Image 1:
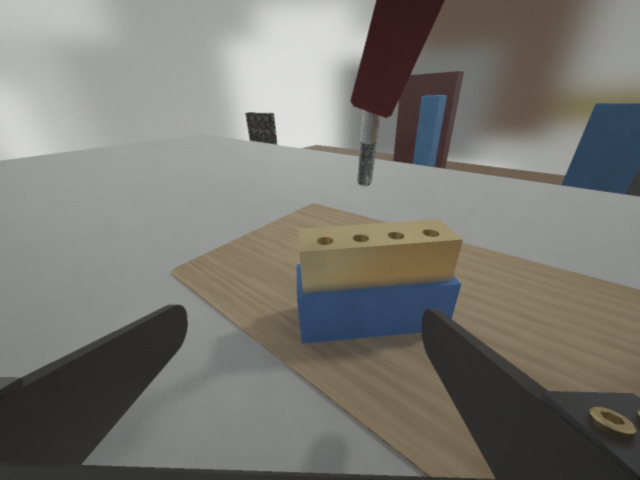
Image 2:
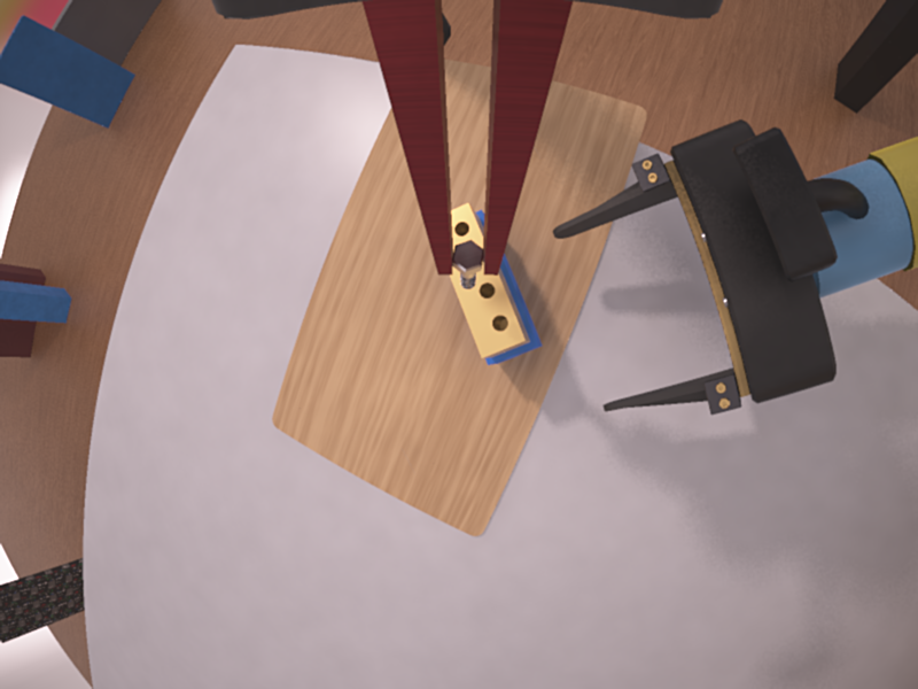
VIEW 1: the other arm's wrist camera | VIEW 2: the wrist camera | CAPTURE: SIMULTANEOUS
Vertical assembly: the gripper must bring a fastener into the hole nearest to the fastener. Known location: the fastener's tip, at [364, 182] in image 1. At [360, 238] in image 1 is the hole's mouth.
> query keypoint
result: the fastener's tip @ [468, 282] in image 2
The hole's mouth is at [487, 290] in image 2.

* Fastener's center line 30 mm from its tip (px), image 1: [370, 123]
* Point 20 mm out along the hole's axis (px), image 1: [362, 205]
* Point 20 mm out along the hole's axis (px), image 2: [479, 285]
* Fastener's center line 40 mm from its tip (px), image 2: [468, 259]
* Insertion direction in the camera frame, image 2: [0.26, 0.03, 0.97]
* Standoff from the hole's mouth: 0.0311 m
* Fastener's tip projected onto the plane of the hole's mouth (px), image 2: [480, 290]
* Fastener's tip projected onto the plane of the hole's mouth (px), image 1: [361, 235]
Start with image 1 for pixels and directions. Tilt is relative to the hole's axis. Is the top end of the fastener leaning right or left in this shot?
Right.
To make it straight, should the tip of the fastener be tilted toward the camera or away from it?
The tip should be tilted 14° toward the camera.
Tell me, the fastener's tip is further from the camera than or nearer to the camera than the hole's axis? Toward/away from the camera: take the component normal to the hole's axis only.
Further
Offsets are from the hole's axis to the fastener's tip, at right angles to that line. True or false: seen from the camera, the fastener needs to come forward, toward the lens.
True
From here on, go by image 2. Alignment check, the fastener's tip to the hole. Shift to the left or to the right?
Right
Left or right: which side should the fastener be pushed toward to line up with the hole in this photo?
right
